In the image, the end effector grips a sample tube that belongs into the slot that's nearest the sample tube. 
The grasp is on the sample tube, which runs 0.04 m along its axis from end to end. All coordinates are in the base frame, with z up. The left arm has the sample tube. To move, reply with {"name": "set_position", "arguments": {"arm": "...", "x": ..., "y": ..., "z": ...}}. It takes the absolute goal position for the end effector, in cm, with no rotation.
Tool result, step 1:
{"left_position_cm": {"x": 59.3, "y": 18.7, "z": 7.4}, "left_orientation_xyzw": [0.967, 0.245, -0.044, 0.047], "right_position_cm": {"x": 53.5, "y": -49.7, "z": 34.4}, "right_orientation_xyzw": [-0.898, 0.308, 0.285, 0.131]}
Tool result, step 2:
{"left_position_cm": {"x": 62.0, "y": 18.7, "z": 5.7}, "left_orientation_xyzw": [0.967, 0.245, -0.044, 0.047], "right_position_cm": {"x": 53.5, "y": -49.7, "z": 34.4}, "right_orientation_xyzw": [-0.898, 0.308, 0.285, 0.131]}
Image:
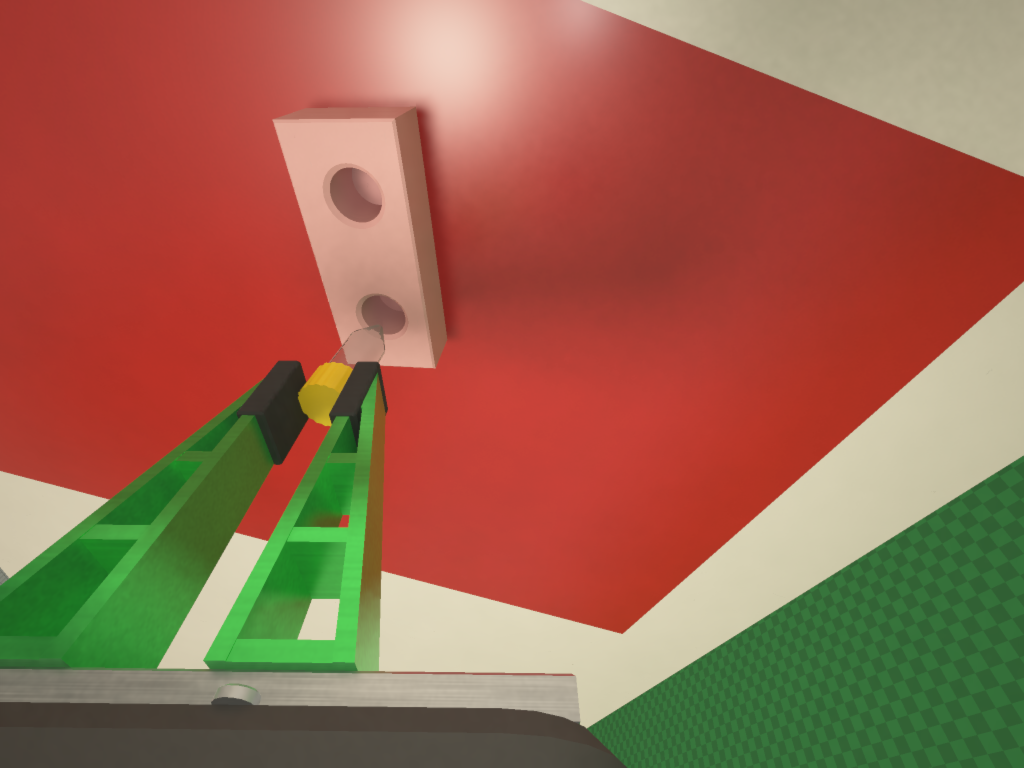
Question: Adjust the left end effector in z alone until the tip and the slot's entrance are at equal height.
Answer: {"name": "set_position", "arguments": {"arm": "left", "x": 62.0, "y": 18.7, "z": 5.3}}

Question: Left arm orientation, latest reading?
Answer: [0.967, 0.245, -0.044, 0.047]

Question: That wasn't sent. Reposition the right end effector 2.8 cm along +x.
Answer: {"name": "set_position", "arguments": {"arm": "right", "x": 56.3, "y": -49.7, "z": 34.4}}
